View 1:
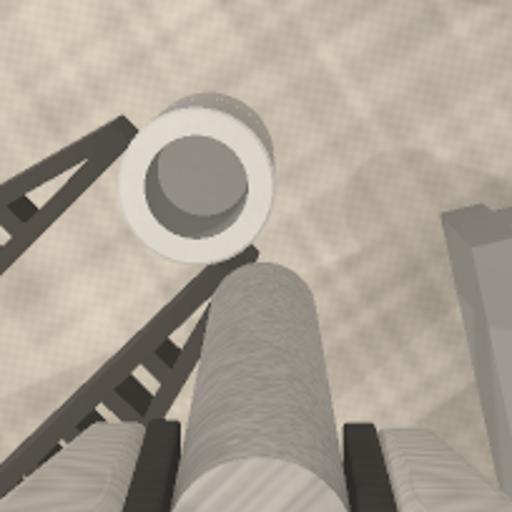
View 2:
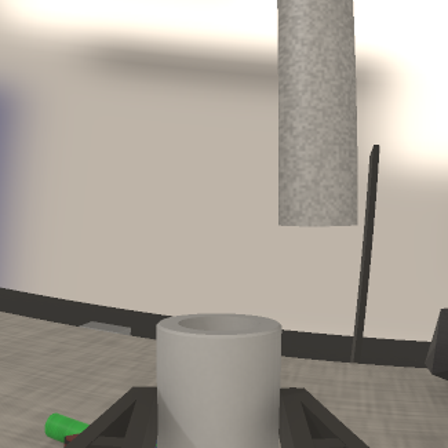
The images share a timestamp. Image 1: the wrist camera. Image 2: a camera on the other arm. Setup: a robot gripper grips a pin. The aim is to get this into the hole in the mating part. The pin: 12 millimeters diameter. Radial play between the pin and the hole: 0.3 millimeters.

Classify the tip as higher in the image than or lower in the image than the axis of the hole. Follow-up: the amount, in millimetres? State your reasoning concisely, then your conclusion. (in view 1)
Tip at (263, 314), hole at (196, 187)
Gap along the axis ≈ 15.4 mm
Pushed straight in, it lands at (263, 290)
Its miss has a component of 102.5 px toward the bottom of the picture
Scale that way ≈ 8.16 px/mm
Offset = 102.5 / 8.16 = 12.6 mm
So: lower, 12.6 mm

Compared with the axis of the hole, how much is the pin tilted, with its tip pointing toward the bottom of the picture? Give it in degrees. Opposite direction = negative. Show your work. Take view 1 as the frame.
Tip at (263, 314)
50 mm back along its center line: (261, 440)
If it were straight, that would be at (261, 440)
The difference has a component of 0.0 px toward the top of the picture
At about 12.47 px/mm, that's 0.0 / 12.47 = 0.0 mm
Its tail end leans asin(0.0 / 50) = 0° that way
So: 0

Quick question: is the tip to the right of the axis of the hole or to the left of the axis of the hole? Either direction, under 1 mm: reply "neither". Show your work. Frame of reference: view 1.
Tip at (263, 314), hole at (196, 187)
Gap along the axis ≈ 15.4 mm
Pushed straight in, it lands at (263, 290)
Its miss has a component of 67.2 px to the right
Scale that way ≈ 8.2 px/mm
Offset = 67.2 / 8.2 = 8.2 mm
So: right

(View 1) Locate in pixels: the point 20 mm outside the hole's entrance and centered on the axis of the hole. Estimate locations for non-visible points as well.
(187, 208)

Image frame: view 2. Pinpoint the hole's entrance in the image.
(219, 323)

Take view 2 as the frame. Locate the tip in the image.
(317, 225)

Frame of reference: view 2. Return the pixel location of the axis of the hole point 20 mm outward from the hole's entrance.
(220, 194)

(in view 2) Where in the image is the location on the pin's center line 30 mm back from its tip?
(315, 29)

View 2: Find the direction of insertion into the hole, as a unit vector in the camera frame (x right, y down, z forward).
[-0.01, 0.99, -0.13]

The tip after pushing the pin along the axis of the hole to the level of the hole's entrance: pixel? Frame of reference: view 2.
(316, 326)
